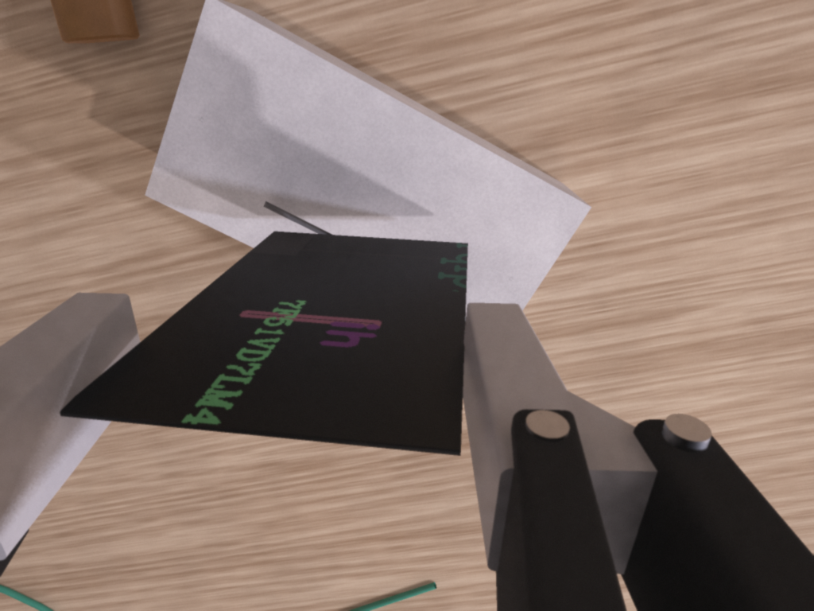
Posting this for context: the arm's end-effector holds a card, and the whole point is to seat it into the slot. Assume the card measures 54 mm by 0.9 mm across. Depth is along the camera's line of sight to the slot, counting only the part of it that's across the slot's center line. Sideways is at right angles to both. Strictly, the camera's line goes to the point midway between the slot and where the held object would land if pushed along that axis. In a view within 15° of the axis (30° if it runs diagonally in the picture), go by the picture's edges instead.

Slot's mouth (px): (350, 246)
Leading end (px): (369, 238)
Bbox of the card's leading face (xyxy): [279, 231, 462, 245]
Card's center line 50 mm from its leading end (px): (323, 315)
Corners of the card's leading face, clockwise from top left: (279, 231), (462, 242), (462, 245), (279, 234)
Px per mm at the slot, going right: 3.4
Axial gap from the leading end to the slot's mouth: 9 mm
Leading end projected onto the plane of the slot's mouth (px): (372, 229)
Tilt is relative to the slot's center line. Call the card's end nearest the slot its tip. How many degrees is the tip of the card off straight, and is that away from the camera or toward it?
2°, toward the camera
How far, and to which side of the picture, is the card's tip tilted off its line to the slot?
4° to the right
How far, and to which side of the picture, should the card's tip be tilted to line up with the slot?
4° to the left
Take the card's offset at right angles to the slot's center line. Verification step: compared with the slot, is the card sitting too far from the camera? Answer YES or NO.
NO
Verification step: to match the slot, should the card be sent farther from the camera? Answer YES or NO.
YES
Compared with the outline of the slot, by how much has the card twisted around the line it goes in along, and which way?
Anticlockwise, 26°.
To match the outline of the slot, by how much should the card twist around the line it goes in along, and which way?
Clockwise, 26°.
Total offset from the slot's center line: 8 mm
